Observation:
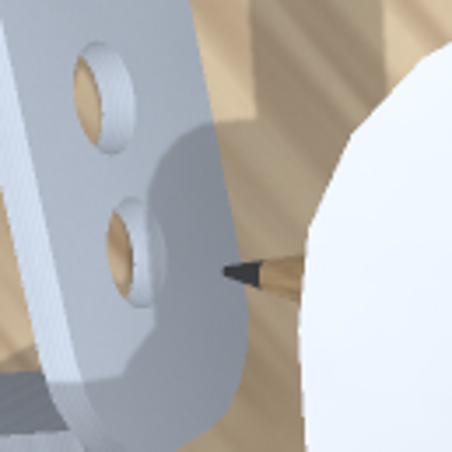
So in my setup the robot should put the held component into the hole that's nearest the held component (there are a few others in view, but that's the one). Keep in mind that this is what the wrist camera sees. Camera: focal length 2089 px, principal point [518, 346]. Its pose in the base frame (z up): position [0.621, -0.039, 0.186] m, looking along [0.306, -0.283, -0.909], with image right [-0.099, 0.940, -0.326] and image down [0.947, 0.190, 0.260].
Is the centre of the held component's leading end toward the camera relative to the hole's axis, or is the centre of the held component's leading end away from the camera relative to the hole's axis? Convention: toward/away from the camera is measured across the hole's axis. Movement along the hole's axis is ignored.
Toward
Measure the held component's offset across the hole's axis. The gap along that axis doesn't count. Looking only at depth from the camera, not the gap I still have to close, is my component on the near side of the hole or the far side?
It's on the near side.
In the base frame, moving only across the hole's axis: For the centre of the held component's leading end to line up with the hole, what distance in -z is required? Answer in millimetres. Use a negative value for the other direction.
1.8
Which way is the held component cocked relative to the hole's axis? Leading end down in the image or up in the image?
Up
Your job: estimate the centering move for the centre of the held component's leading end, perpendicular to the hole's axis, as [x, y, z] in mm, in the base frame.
[-2.0, -0.6, -1.8]
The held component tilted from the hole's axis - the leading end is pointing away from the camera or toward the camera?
Away
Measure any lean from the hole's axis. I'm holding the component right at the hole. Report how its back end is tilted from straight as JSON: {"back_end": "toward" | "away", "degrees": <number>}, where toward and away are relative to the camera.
{"back_end": "toward", "degrees": 6}
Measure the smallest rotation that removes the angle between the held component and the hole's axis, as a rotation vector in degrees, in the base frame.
[-7, -2, 8]
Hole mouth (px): [137, 253]
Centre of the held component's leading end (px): [225, 271]
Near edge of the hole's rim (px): [107, 256]
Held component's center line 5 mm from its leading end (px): [274, 275]
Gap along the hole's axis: 9.3 mm
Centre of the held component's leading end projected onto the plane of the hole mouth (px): [132, 281]
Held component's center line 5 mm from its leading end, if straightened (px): [277, 266]
